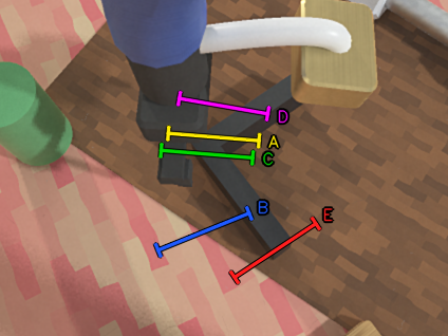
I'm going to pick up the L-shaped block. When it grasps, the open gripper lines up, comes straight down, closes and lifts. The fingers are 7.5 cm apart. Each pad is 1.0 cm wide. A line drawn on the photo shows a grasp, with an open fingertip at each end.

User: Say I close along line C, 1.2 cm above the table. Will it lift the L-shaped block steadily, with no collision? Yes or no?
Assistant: Yes
